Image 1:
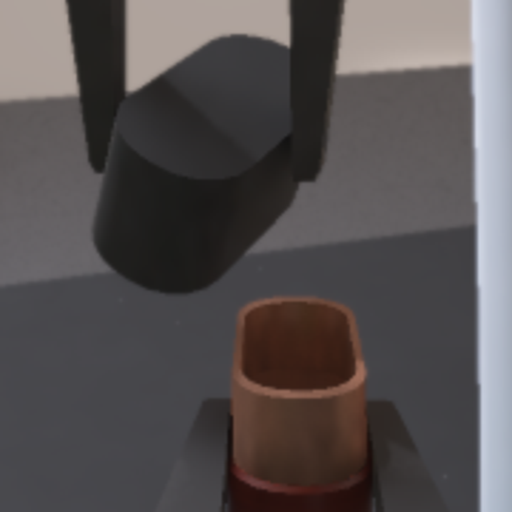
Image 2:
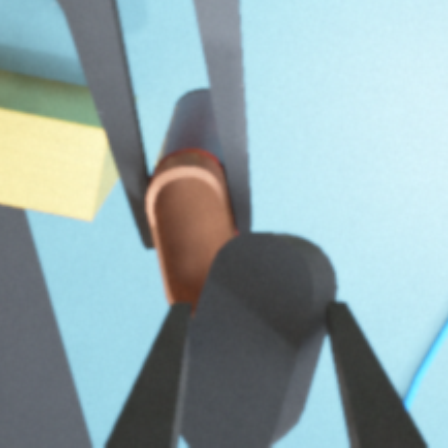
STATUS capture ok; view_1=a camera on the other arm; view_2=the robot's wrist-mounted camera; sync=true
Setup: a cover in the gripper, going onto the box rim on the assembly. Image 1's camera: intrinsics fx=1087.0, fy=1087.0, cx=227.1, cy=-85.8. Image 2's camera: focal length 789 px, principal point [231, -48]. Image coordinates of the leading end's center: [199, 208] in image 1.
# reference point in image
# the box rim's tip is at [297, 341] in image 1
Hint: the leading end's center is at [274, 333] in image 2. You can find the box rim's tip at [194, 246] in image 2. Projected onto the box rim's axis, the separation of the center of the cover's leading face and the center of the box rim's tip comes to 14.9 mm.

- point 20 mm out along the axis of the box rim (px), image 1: [295, 201]
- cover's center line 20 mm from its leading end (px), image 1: [226, 106]
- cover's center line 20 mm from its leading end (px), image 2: [243, 343]
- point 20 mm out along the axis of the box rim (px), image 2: [188, 287]
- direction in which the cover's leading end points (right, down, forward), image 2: [0.33, 0.33, 0.88]
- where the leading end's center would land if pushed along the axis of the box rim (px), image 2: [271, 298]
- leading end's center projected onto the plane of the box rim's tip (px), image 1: [200, 303]

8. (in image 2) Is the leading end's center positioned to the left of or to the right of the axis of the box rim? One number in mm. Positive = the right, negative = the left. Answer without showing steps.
17.9

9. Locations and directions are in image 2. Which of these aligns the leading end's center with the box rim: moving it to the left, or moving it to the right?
left

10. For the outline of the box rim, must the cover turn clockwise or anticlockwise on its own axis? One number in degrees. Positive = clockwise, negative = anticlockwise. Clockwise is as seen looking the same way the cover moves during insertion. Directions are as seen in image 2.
-27

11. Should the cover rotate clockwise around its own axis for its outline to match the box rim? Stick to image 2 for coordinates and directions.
no

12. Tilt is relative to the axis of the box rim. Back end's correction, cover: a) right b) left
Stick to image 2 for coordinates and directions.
a

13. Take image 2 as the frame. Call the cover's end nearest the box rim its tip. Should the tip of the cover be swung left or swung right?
It should be swung left.

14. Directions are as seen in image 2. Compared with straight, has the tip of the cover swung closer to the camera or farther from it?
farther

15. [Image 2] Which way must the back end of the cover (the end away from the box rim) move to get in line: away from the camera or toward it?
Away from the camera

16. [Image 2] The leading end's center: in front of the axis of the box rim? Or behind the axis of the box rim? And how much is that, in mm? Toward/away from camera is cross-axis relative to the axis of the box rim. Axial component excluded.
behind, 11.7 mm

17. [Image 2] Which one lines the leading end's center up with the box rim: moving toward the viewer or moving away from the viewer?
toward

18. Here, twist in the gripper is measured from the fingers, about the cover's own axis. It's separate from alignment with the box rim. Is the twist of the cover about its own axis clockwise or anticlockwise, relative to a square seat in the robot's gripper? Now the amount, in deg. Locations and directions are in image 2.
clockwise, 21°

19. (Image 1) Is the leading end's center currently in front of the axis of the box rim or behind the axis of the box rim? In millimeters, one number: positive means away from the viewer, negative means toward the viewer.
15.8

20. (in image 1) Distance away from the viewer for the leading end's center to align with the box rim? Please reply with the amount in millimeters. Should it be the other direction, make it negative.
-15.8
